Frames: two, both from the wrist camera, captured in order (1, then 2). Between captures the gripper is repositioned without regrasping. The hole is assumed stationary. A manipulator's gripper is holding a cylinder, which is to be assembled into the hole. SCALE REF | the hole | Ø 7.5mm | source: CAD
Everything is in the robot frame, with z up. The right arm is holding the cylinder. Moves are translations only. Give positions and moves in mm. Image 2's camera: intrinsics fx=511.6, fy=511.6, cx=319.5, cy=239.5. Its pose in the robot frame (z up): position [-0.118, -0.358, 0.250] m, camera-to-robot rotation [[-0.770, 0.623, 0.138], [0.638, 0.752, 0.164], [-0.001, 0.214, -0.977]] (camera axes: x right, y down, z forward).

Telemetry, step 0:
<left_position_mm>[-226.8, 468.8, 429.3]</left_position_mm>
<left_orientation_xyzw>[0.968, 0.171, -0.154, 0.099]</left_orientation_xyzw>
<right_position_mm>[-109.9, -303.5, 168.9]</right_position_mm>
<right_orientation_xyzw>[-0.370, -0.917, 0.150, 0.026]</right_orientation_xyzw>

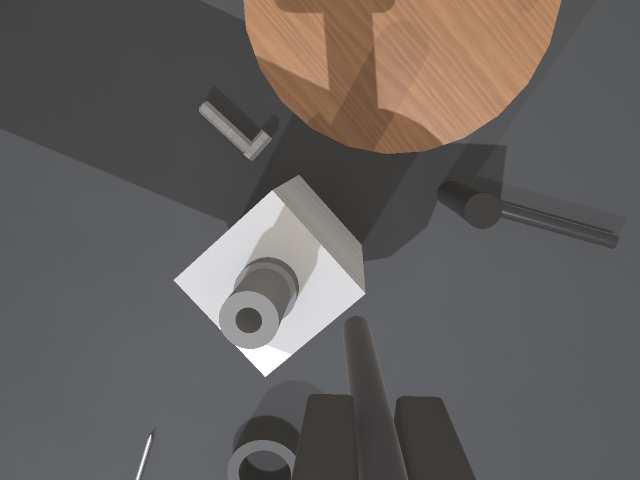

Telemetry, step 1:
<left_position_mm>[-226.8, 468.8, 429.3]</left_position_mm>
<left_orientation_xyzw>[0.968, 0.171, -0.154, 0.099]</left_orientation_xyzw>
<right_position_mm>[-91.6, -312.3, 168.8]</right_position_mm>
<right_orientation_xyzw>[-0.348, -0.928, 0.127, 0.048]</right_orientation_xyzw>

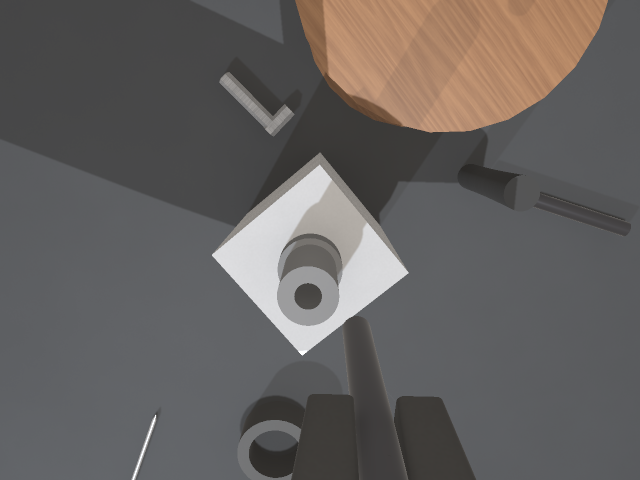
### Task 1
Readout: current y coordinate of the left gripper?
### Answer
468.8 mm
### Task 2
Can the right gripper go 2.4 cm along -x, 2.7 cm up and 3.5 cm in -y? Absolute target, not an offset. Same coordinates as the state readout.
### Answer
[-115.6, -347.3, 195.8]
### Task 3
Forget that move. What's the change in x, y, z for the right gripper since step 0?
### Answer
[18.3, -8.8, -0.1]
